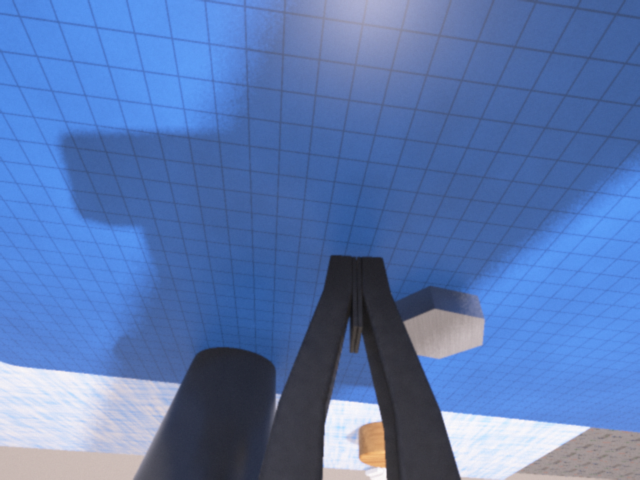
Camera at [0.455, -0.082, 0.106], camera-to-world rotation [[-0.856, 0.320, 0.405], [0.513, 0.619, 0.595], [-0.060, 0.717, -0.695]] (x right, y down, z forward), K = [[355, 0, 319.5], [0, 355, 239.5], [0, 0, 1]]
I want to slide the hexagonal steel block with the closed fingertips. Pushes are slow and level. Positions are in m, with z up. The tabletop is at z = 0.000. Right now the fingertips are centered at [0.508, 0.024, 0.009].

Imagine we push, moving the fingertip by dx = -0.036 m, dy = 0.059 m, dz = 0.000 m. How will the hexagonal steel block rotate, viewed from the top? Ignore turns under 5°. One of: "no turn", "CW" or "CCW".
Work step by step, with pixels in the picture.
The push goes from [355, 270] to [475, 318].
In the picture, it goes mostly right.
The center of mass is at [435, 324].
The push's line passes above the center of mass.
Pushing right, above the center of mass, turns it clockwise.
Answer: CW

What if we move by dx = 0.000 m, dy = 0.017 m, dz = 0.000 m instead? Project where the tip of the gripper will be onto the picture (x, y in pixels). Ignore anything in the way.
[372, 292]

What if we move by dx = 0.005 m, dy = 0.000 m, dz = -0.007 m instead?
[344, 262]

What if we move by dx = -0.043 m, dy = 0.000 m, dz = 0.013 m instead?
[463, 264]
